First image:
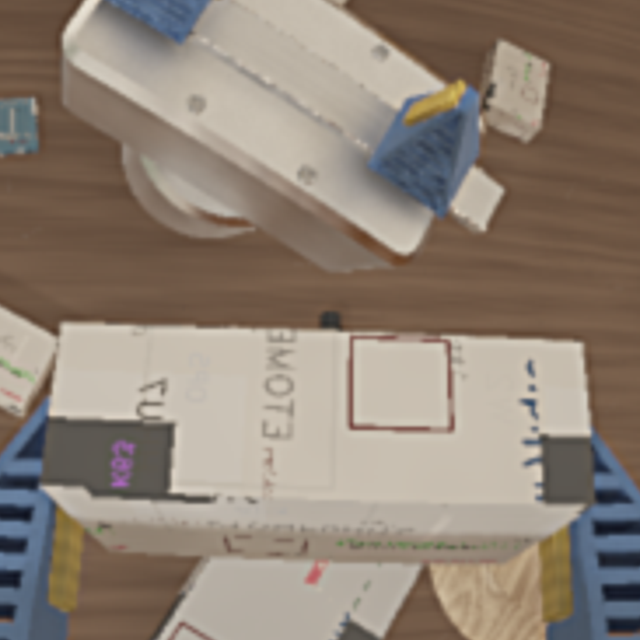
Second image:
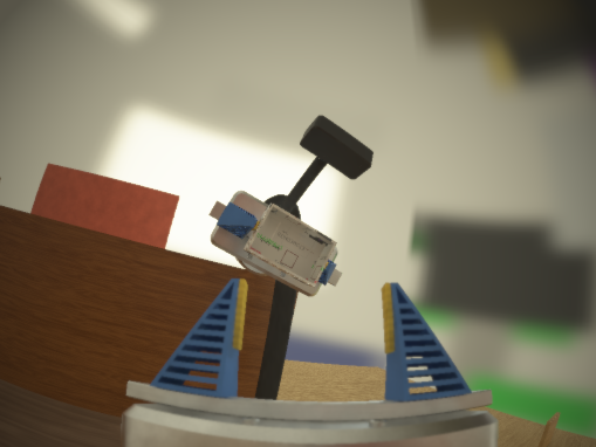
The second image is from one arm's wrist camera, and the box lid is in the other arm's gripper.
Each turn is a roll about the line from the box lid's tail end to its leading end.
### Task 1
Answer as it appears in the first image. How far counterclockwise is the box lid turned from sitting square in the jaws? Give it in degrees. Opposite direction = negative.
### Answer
0

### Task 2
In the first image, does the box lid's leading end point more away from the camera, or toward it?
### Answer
Away
